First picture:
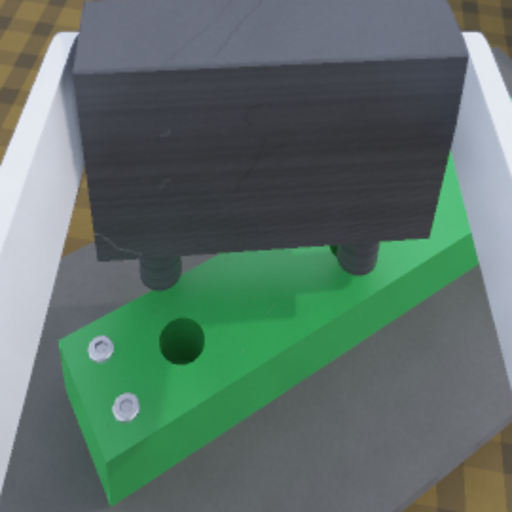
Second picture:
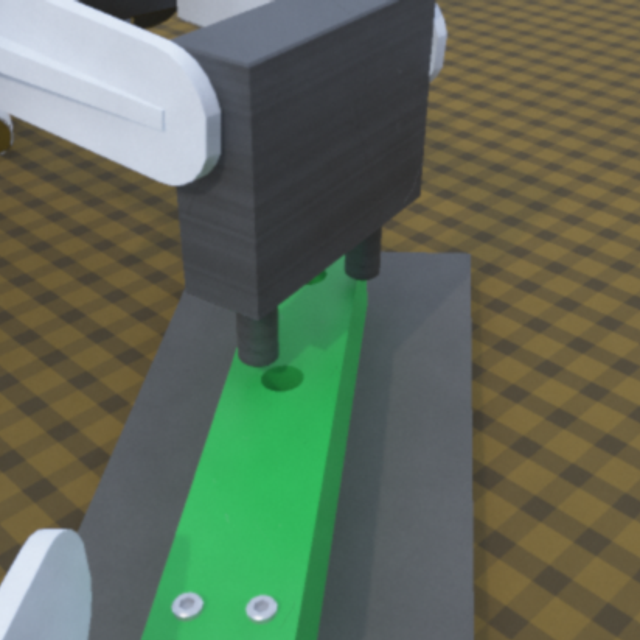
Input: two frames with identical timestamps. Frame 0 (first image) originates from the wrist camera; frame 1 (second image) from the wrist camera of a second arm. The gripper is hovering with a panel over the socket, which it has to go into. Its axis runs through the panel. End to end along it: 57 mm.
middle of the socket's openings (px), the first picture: (270, 289)
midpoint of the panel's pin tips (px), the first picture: (260, 266)
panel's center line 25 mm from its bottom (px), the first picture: (264, 174)
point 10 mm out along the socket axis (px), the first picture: (275, 258)
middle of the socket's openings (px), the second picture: (296, 322)
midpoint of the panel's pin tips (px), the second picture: (313, 312)
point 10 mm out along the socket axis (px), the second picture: (292, 278)
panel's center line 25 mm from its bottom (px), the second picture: (314, 193)
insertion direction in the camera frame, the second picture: [0.01, 0.80, 0.60]
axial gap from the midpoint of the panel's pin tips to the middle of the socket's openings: 2.4 mm
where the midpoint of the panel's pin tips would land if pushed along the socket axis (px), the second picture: (314, 322)
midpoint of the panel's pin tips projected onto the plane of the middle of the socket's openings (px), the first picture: (259, 273)
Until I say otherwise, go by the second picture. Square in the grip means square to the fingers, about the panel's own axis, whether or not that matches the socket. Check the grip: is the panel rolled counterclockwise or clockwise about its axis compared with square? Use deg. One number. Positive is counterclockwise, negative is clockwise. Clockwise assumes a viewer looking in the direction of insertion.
+6
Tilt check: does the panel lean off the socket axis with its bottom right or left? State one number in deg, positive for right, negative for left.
-4
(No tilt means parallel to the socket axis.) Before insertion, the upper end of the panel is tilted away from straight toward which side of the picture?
Right
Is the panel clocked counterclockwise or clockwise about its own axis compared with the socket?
clockwise
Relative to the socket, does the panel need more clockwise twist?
No.
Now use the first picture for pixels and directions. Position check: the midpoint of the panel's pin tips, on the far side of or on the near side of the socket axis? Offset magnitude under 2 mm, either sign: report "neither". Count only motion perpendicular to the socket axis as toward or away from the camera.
far side
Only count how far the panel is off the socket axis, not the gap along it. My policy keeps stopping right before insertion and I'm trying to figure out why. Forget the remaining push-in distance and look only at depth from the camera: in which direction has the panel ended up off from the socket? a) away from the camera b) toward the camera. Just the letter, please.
a
